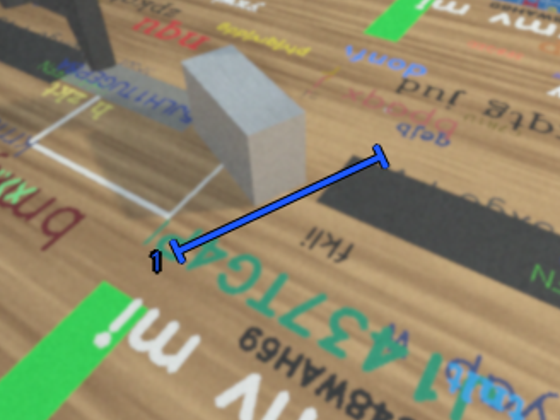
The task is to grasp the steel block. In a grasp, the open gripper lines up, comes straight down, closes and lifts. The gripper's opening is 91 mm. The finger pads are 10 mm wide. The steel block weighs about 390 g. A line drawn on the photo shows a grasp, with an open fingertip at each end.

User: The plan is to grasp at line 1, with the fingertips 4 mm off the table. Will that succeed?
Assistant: No.
